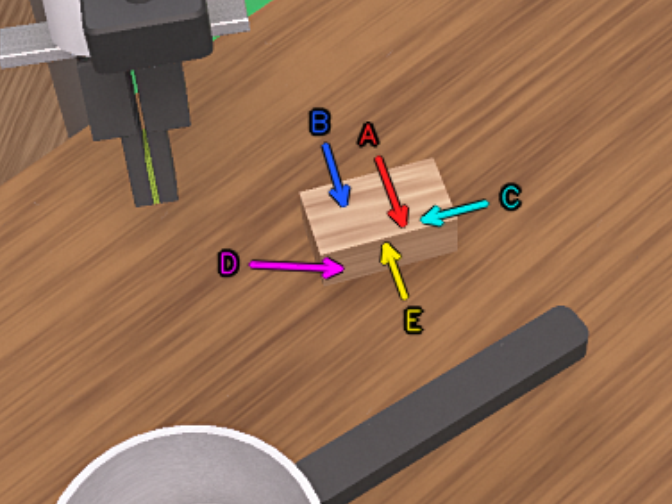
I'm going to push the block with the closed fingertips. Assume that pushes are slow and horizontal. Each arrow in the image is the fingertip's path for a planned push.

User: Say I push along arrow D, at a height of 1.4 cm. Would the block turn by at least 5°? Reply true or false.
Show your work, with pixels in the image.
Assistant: The push goes from (252, 264) to (340, 268).
In the image, it goes mostly right.
The center of mass is at (378, 221).
The push's line passes below the center of mass.
Pushing right, below the center of mass, turns it counterclockwise.
Answer: true
